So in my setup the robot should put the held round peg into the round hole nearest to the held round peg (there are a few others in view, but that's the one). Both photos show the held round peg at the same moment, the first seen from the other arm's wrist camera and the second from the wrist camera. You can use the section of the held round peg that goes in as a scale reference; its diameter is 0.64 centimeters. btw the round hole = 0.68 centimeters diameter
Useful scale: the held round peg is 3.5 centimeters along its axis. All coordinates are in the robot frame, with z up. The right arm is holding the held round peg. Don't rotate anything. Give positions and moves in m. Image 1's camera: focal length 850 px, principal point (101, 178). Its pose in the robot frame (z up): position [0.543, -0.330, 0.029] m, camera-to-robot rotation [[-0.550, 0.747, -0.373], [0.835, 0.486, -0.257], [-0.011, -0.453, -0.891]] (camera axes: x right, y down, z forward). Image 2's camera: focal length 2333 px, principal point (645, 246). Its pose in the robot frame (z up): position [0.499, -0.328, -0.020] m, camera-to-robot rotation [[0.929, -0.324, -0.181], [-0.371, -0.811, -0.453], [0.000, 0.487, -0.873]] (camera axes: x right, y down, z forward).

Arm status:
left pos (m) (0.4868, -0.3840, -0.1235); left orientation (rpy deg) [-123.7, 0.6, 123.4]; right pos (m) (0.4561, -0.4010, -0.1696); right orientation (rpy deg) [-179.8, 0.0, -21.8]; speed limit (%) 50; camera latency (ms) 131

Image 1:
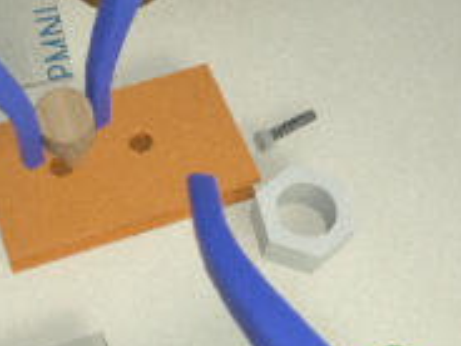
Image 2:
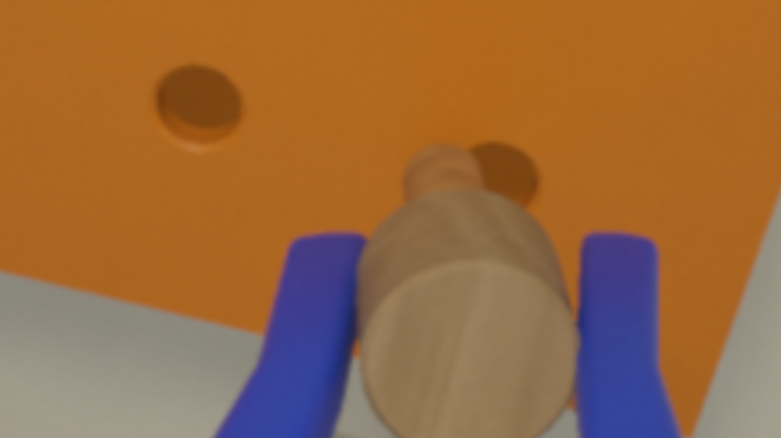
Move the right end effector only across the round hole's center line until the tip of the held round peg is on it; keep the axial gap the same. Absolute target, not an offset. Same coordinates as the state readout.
(0.4594, -0.4037, -0.1696)
